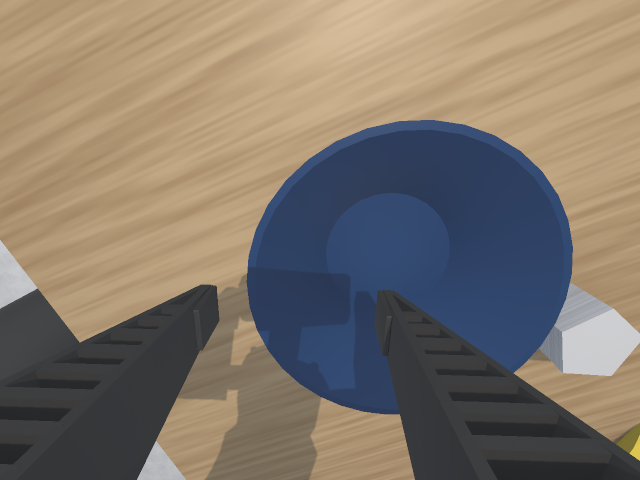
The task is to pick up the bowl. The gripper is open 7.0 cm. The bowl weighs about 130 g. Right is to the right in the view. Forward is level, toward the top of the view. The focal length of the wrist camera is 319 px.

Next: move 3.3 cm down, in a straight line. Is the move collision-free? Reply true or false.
true

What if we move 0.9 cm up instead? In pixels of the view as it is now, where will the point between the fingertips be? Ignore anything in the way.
[295, 315]

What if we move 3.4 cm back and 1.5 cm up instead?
[295, 392]

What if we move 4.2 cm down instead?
[303, 268]

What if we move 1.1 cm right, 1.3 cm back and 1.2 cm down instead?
[321, 317]
